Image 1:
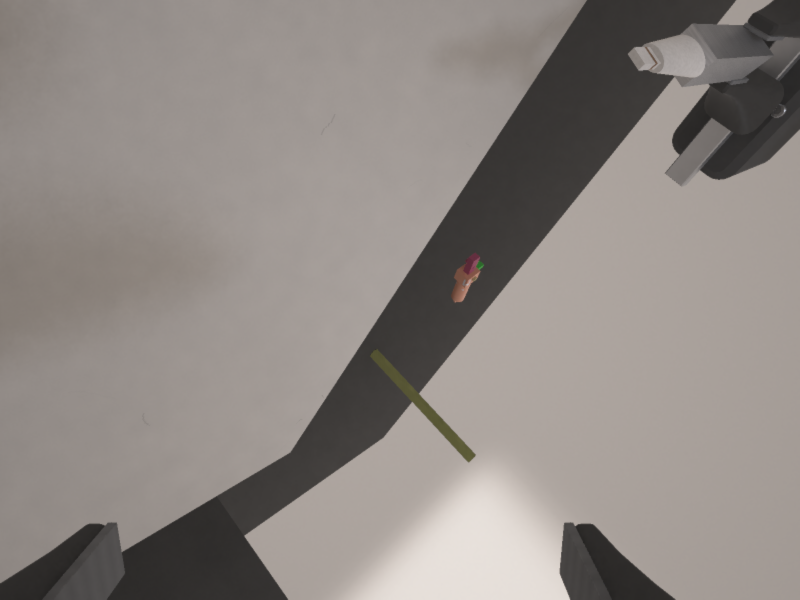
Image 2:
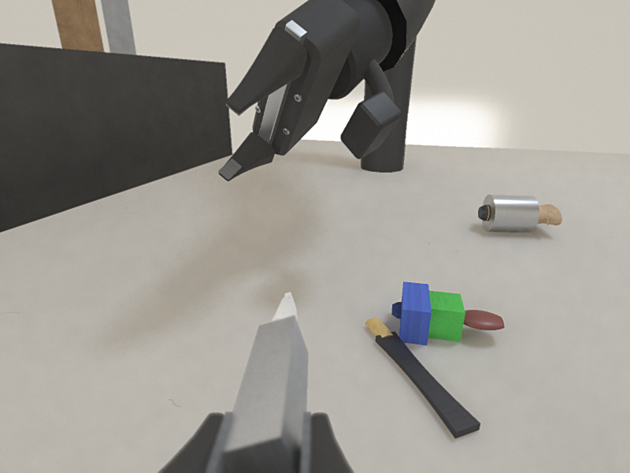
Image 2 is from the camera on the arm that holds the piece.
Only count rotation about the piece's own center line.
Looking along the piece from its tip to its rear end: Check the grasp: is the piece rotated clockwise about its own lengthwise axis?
Yes

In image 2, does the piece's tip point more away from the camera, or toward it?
Away

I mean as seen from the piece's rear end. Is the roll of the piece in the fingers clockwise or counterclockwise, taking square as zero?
Counterclockwise
